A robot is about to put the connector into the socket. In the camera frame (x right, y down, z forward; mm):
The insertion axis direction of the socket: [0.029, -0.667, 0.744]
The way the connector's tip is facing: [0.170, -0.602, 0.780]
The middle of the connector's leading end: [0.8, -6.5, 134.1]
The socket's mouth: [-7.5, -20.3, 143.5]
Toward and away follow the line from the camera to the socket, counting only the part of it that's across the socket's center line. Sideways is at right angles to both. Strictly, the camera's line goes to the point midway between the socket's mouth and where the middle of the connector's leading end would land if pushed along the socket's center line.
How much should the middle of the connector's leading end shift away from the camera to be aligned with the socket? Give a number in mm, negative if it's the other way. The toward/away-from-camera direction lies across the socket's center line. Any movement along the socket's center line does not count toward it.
-3
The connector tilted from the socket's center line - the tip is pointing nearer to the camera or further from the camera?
further
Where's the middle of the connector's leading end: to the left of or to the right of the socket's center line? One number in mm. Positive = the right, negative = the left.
9
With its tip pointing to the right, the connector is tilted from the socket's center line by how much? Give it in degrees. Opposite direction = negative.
8
